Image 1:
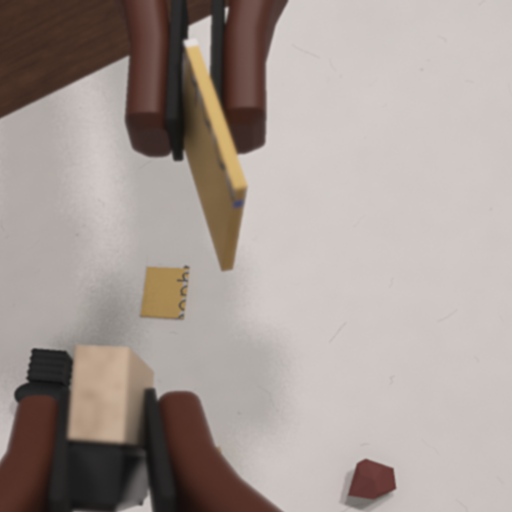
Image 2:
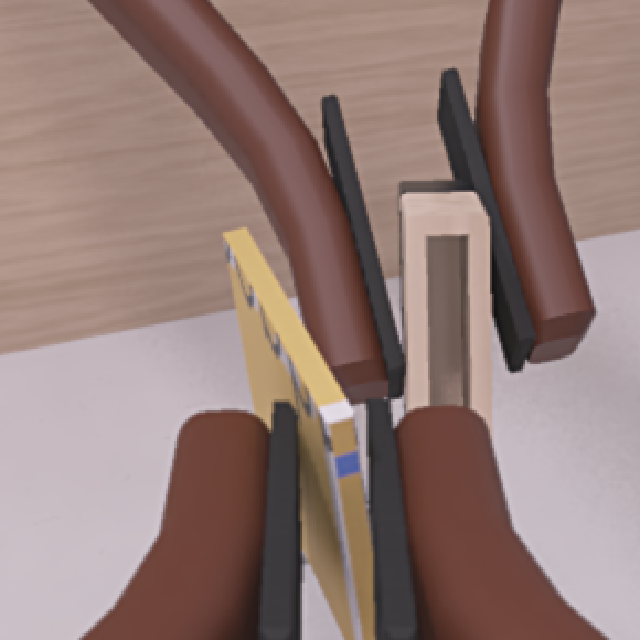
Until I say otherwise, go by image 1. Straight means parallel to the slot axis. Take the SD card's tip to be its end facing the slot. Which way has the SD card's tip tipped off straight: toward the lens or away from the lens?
Toward the lens, by 16°.
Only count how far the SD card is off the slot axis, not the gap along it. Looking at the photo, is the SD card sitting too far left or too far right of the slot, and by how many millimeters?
Too far right, 17.9 mm
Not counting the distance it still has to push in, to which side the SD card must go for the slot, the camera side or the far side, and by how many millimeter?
To the far side, 9.2 mm.
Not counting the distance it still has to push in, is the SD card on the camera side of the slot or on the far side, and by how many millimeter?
On the camera side, 9.2 mm.
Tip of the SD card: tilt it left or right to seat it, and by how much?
Left by 15°
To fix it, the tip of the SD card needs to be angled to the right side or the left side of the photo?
It needs to be angled to the left side.
